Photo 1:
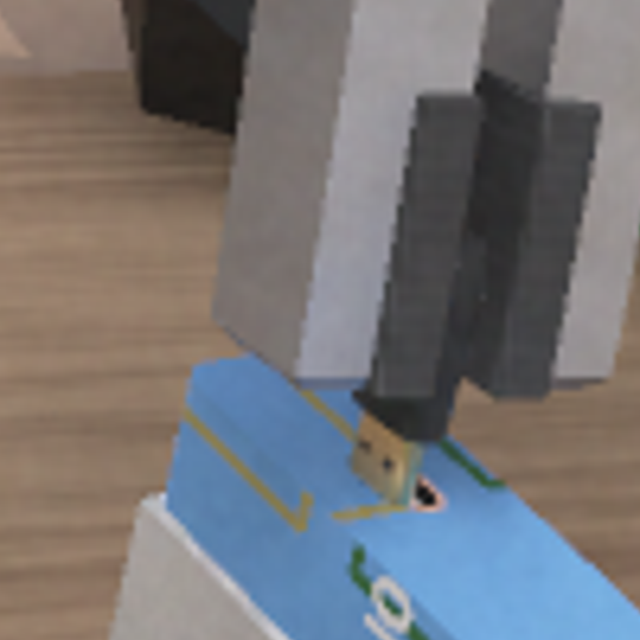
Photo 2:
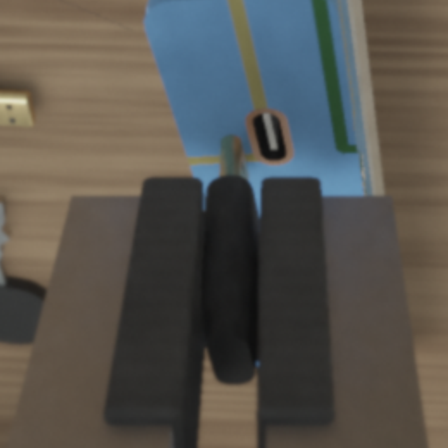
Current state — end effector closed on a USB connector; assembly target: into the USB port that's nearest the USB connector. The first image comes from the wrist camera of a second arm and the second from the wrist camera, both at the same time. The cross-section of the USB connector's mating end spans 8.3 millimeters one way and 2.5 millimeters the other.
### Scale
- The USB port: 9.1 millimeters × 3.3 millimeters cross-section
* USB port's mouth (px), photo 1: [401, 479]
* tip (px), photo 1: [378, 486]
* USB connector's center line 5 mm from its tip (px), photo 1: [391, 437]
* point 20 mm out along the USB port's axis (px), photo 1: [453, 293]
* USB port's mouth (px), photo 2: [270, 137]
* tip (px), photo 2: [234, 157]
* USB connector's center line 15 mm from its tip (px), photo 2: [232, 265]
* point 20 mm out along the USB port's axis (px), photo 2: [261, 296]
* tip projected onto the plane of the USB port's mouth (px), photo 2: [235, 149]
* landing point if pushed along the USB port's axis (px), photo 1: [375, 497]
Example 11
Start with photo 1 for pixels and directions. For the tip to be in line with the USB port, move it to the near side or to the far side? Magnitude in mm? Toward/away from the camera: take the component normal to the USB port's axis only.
4.4 mm to the far side
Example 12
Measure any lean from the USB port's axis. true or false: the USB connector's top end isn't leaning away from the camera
false
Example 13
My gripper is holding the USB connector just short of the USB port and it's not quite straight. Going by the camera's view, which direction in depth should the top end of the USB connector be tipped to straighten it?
Toward the camera
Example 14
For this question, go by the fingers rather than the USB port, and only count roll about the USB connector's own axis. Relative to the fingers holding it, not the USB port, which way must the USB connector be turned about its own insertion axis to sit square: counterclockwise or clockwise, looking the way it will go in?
Clockwise
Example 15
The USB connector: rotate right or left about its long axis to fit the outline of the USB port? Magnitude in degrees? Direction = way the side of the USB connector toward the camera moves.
1° right
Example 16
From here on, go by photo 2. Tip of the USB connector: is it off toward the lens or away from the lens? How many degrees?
Away from the lens, 5°
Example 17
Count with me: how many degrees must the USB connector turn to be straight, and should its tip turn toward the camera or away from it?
5 degrees, toward the camera.
